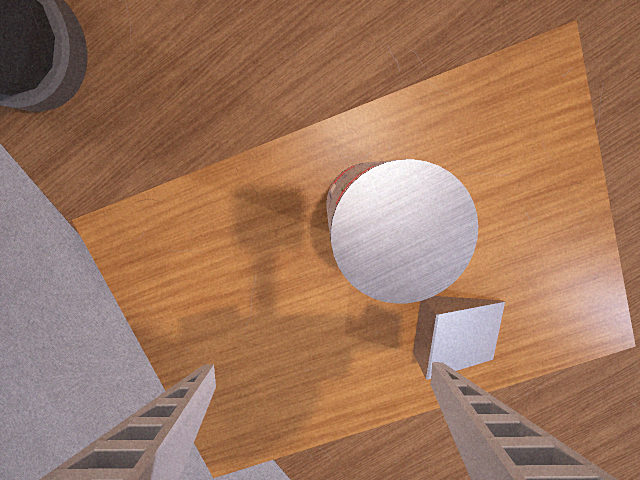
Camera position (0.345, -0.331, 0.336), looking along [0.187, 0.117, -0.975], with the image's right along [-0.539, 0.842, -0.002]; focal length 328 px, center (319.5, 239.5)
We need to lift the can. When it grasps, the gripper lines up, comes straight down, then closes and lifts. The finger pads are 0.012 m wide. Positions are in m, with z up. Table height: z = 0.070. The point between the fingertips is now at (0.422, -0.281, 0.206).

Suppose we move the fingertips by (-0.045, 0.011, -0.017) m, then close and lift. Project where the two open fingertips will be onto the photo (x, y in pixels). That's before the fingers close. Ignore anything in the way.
(290, 294) and (493, 292)

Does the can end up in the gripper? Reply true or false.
false

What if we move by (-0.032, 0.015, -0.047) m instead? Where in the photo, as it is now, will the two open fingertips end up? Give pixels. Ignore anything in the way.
(290, 296) and (459, 295)

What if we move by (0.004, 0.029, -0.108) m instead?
(289, 310) and (413, 309)

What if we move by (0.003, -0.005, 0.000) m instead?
(202, 375) and (418, 373)

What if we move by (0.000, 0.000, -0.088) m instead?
(253, 298) and (390, 296)

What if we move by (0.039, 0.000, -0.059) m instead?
(214, 363) and (364, 362)

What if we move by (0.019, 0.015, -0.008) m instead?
(228, 408) and (426, 406)

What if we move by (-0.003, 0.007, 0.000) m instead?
(230, 378) and (446, 376)

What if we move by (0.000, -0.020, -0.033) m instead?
(201, 319) and (380, 317)
